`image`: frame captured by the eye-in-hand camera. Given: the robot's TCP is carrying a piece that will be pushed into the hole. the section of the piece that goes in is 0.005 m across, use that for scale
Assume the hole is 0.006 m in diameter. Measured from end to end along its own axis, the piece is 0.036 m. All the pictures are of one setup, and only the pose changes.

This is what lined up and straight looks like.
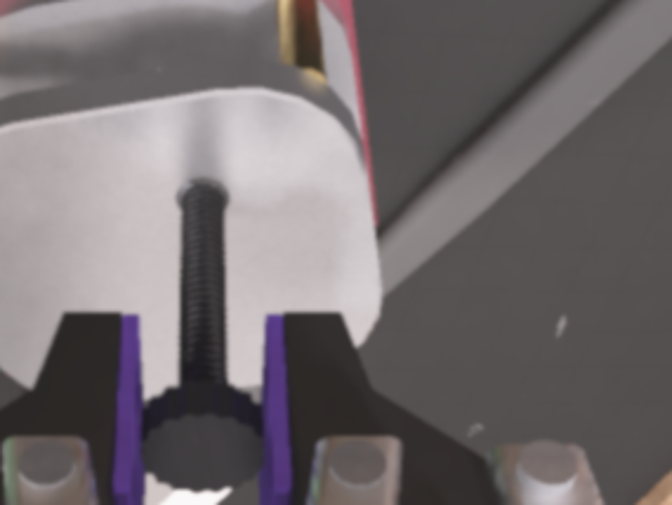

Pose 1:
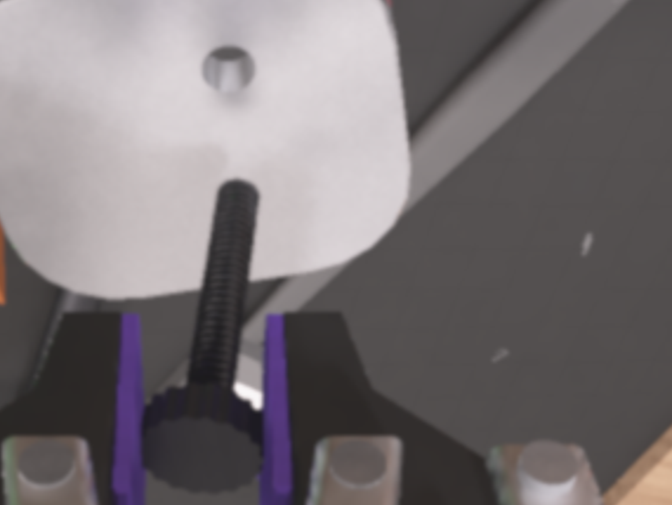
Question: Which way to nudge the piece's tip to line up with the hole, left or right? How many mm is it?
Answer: Left, 1 mm
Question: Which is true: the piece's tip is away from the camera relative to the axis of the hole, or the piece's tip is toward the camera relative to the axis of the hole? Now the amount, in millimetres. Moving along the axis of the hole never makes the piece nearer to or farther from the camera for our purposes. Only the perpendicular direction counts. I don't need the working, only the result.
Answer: Away, 10 mm
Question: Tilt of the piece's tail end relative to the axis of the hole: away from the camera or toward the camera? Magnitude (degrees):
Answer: Away, 1°
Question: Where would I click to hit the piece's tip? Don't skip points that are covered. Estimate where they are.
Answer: (238, 194)

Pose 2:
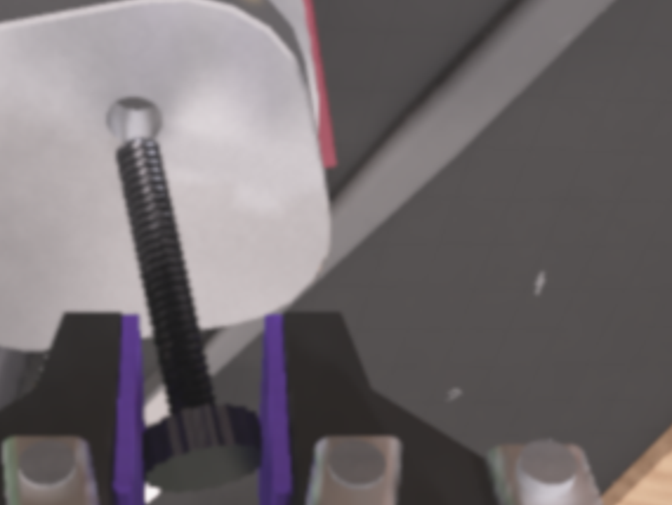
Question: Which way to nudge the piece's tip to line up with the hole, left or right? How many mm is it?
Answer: 0 mm
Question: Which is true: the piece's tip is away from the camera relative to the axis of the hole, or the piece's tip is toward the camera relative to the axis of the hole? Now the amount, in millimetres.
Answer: Away, 2 mm
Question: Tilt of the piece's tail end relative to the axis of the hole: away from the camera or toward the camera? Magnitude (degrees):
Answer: Away, 17°
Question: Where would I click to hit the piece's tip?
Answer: (137, 150)

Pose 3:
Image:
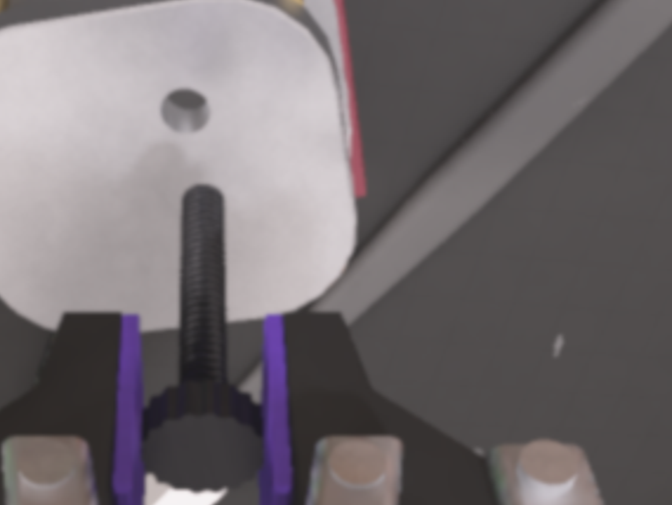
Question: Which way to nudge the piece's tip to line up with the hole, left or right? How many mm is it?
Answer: Left, 3 mm
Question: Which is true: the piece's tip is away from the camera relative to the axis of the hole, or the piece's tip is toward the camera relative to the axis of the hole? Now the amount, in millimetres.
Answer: Away, 2 mm
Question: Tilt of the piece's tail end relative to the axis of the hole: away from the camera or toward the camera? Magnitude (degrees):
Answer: Away, 7°
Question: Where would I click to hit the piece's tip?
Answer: (202, 199)

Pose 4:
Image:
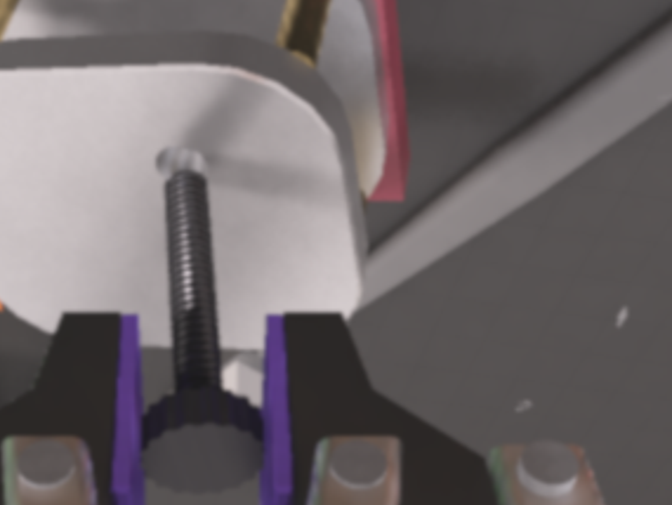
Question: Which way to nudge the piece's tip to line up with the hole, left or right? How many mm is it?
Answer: Left, 1 mm
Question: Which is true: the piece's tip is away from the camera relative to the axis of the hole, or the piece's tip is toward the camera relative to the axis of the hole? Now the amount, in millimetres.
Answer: Toward, 1 mm
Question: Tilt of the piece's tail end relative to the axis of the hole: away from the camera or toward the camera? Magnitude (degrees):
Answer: Toward, 4°
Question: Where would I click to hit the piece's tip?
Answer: (185, 184)

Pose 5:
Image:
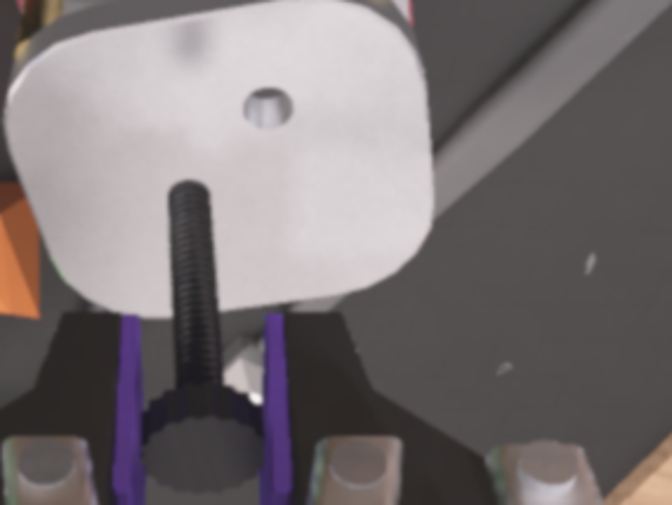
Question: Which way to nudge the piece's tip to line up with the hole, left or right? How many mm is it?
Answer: Right, 9 mm
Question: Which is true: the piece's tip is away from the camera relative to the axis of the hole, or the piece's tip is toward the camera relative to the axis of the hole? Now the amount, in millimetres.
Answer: Away, 1 mm
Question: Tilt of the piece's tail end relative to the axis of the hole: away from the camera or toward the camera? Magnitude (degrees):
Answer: Away, 1°
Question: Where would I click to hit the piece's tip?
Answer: (188, 195)

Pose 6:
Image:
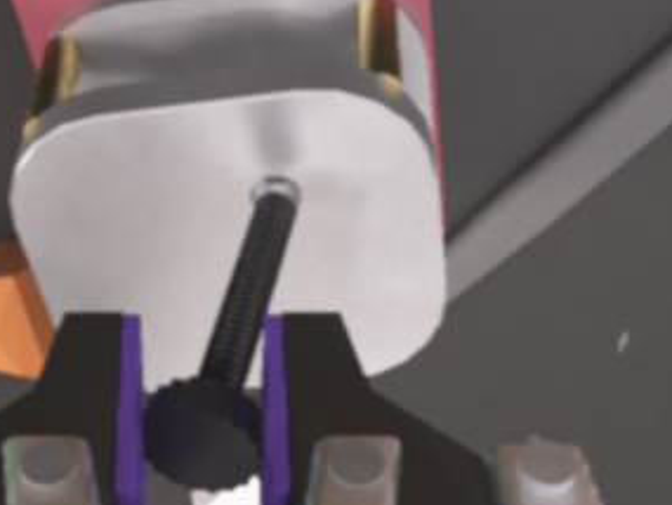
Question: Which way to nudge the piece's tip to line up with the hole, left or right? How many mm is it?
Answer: 0 mm
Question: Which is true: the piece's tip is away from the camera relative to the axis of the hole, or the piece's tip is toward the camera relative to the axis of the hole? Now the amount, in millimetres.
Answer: Toward, 2 mm
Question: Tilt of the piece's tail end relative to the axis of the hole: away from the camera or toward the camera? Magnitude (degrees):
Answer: Toward, 1°
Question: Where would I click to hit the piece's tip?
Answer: (276, 207)

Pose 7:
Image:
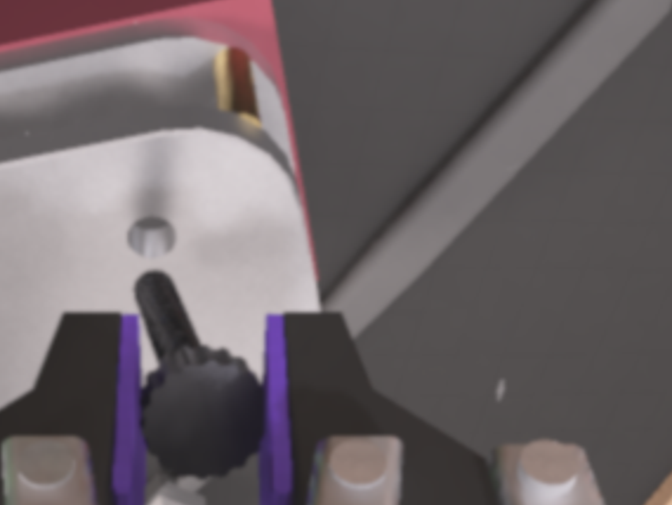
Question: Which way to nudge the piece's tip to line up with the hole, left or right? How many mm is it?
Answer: 0 mm
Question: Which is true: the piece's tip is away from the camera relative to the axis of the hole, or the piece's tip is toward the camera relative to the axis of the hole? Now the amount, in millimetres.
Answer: Away, 2 mm
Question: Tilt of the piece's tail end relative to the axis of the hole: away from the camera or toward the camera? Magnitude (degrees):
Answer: Toward, 17°
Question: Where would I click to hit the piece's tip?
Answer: (153, 288)
